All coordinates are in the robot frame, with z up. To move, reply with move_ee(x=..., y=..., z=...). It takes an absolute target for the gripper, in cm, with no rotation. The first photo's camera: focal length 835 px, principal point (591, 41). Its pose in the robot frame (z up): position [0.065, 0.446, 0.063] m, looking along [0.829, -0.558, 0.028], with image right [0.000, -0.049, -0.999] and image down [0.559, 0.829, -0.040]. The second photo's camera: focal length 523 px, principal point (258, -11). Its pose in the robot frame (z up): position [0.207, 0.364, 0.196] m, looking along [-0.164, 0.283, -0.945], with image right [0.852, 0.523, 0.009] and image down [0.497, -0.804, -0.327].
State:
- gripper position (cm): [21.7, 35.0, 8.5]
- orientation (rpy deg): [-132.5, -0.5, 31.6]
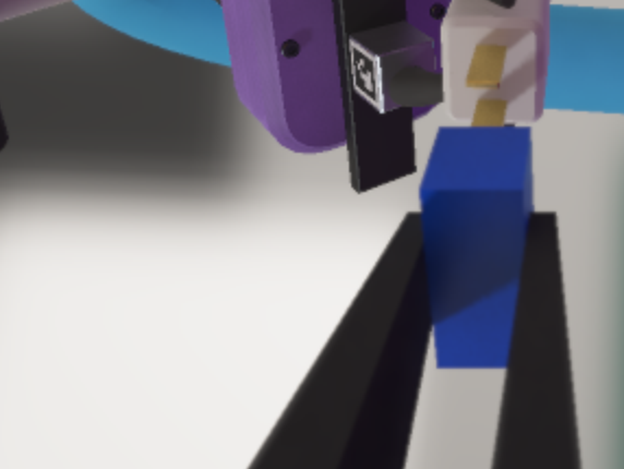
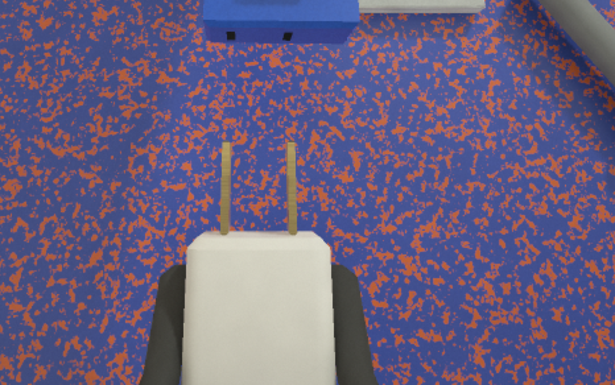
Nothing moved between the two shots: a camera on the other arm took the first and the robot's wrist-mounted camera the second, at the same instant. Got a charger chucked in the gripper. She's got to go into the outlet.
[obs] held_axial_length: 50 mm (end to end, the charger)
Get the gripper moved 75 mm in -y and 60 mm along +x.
move_ee(x=27.7, y=27.5, z=8.5)
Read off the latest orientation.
[-132.5, -0.5, 31.6]
